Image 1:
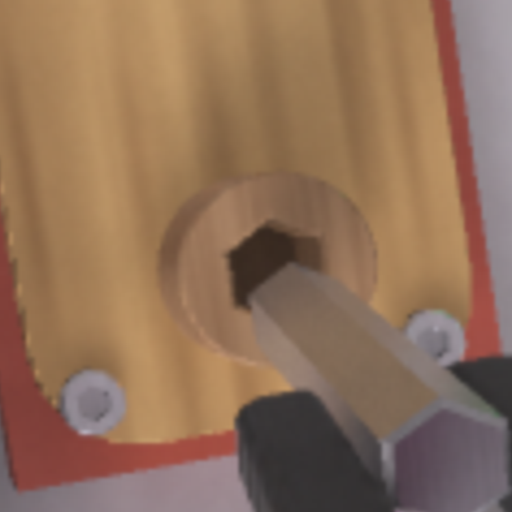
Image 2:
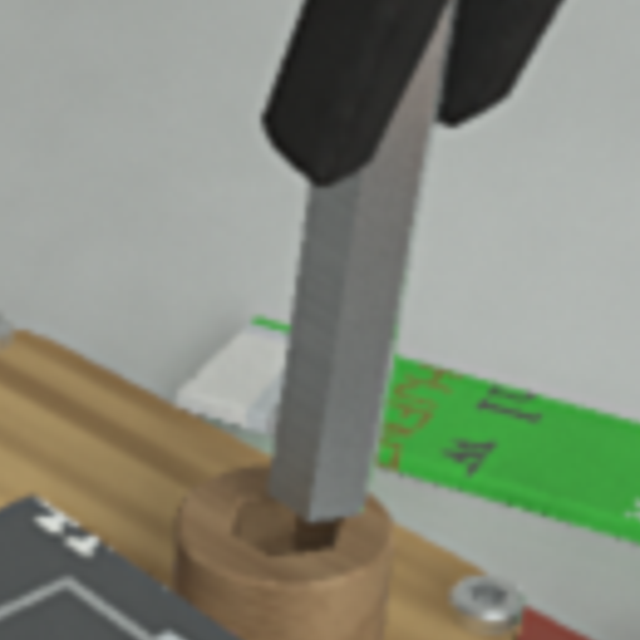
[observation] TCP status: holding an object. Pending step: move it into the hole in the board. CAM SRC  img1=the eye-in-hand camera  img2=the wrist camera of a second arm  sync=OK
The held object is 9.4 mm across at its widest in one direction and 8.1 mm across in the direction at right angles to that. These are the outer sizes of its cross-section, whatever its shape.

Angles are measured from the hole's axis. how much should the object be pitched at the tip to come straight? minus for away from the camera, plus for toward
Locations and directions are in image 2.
+8°

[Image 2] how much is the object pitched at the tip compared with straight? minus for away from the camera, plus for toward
-8°

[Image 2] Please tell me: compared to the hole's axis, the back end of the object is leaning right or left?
Right

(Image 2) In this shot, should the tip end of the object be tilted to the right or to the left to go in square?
It should be tilted to the right.

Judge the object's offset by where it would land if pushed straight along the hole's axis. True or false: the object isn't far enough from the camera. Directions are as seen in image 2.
True
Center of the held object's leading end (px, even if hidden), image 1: (295, 310)
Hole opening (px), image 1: (278, 270)
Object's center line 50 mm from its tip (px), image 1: (429, 446)
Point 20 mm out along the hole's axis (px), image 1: (332, 275)
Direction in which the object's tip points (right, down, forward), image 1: [0.07, -0.24, 0.97]
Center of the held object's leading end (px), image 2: (319, 490)
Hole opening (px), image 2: (284, 521)
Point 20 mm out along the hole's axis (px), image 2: (299, 318)
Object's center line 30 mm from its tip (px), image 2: (366, 193)
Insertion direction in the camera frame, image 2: [-0.01, 0.79, 0.62]
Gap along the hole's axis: 0.0050 m
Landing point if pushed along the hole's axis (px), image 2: (315, 539)
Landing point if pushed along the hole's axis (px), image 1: (283, 308)

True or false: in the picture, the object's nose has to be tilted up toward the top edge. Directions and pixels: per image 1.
False

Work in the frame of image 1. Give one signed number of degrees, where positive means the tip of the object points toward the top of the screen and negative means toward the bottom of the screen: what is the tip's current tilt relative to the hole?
8

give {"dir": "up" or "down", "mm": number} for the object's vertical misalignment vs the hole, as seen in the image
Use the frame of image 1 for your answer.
{"dir": "down", "mm": 3.6}

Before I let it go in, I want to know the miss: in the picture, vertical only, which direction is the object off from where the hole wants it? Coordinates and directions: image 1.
Down
